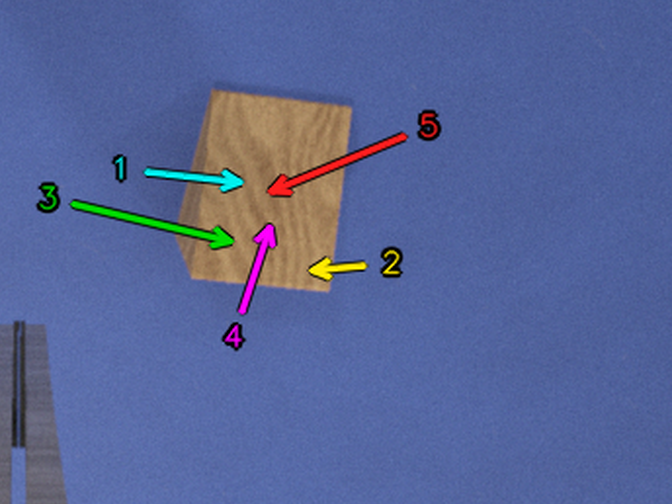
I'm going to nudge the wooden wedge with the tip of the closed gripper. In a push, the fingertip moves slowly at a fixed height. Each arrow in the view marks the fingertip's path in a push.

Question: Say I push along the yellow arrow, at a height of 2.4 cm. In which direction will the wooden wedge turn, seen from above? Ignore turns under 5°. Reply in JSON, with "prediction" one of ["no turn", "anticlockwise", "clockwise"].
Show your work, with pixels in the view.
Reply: The push goes from (363, 265) to (312, 270).
In the view, it goes mostly left.
The center of mass is at (259, 205). Projected to the push's height, it's at (269, 220).
The push's line passes below the center of mass.
Pushing left, below the center of mass, turns it clockwise.
Answer: {"prediction": "clockwise"}
